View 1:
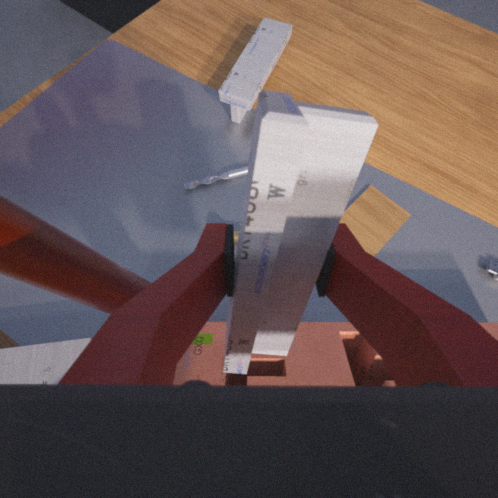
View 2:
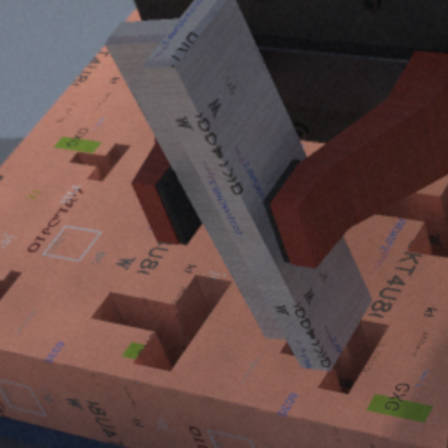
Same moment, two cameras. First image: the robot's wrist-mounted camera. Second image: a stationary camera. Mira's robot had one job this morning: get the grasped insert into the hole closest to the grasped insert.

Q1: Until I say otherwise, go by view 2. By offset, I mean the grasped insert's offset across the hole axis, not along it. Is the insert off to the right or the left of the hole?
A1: It's off to the left.

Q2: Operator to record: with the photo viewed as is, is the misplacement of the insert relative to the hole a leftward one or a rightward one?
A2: Leftward

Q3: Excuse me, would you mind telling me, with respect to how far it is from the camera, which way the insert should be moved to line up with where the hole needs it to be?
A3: Farther from the camera

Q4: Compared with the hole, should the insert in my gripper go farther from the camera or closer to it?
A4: It should go farther from the camera.

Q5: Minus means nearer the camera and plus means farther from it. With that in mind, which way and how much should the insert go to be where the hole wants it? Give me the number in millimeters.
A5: +3.1 mm

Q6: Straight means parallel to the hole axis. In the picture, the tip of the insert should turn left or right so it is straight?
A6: left

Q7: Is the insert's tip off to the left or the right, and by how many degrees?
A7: The right, 6°

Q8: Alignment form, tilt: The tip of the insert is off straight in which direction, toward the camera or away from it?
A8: The tip is off straight by 5° toward the camera.
